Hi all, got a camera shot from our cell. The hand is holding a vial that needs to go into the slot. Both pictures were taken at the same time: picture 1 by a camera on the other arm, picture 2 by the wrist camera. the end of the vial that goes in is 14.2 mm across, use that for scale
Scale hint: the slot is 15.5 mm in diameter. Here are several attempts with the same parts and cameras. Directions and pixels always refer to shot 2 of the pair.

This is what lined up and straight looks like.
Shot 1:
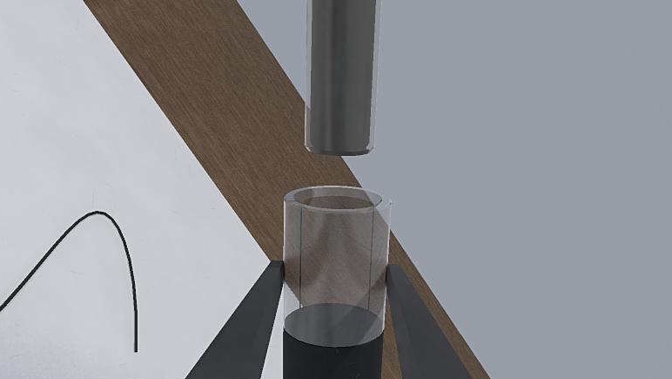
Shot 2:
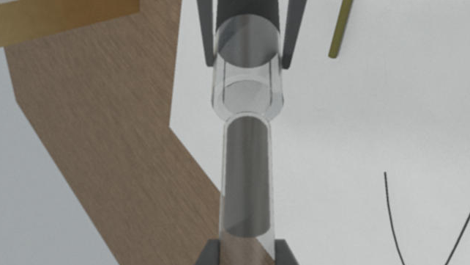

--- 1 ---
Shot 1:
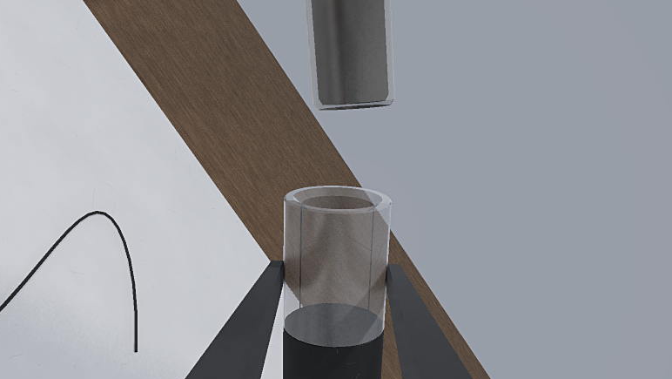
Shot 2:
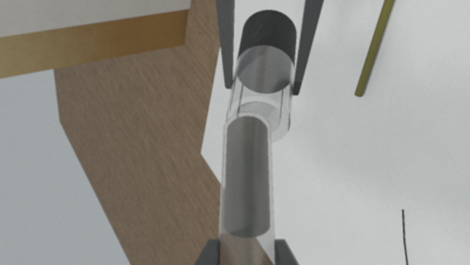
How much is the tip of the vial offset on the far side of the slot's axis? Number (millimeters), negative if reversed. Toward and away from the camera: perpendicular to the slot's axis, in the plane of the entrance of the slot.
-16.3
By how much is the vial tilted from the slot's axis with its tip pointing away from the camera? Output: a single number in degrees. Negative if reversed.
-3
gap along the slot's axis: 20.3 mm

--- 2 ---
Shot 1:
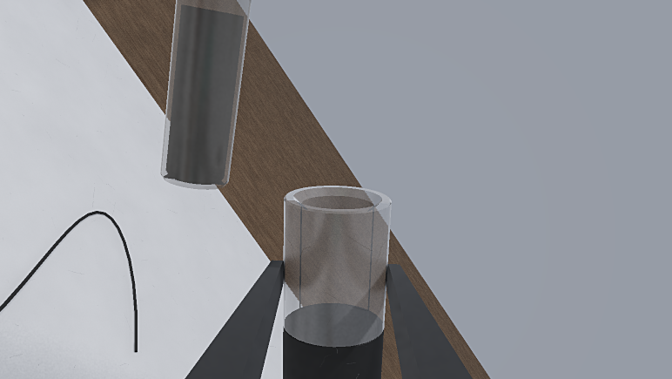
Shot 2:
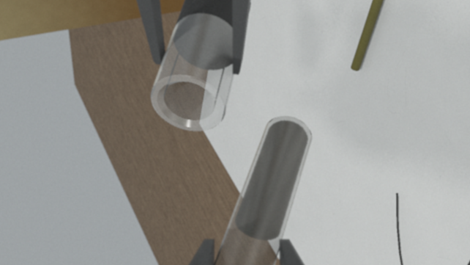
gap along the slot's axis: 1.6 mm

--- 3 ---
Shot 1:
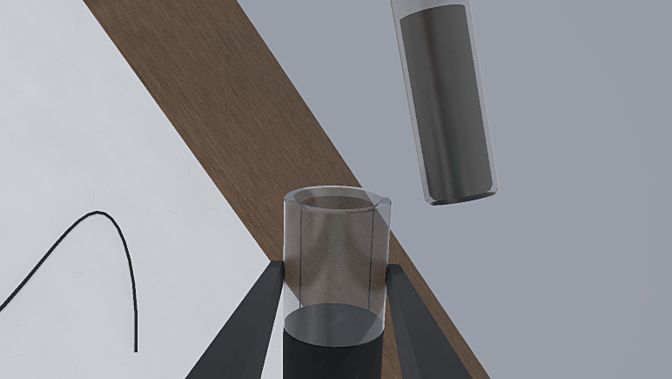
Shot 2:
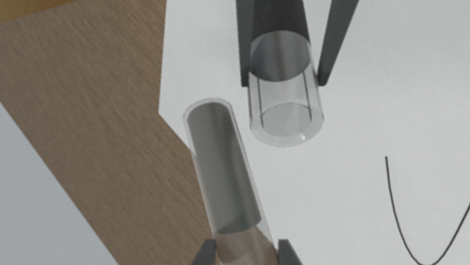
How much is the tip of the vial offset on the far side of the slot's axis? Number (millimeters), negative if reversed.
-12.1
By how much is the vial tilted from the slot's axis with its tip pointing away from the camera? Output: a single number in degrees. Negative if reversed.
-11
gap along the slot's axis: 3.1 mm

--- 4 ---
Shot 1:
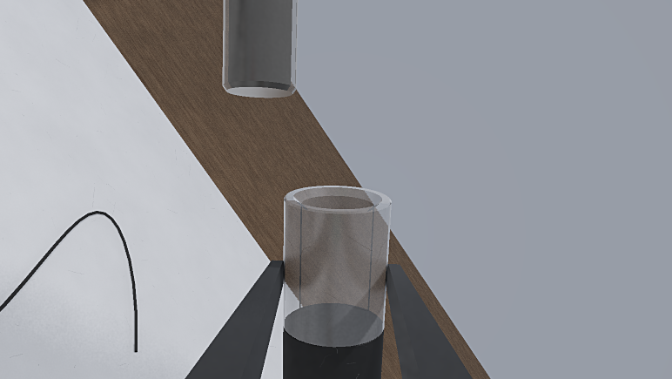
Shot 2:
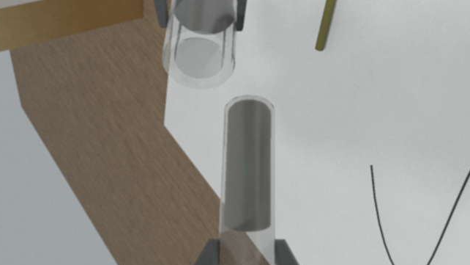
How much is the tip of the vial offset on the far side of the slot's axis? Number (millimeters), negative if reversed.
-2.9
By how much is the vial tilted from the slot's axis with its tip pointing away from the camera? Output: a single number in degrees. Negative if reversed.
-14
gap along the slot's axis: 21.0 mm

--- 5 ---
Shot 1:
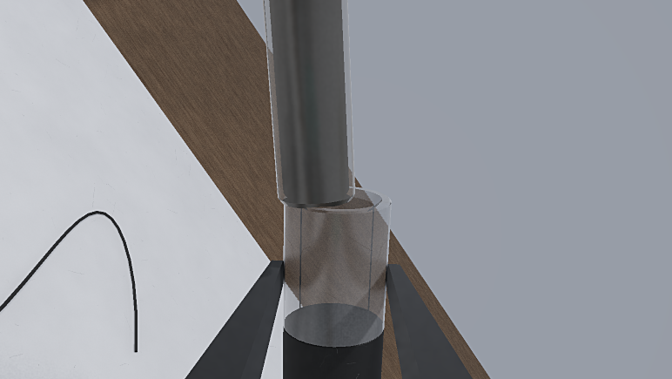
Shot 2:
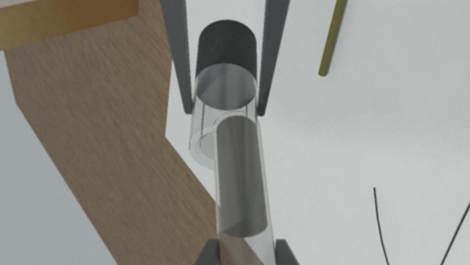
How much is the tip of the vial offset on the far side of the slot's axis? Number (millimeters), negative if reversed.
-14.9
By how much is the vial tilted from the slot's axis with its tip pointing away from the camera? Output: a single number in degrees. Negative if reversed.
0
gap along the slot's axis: 3.2 mm
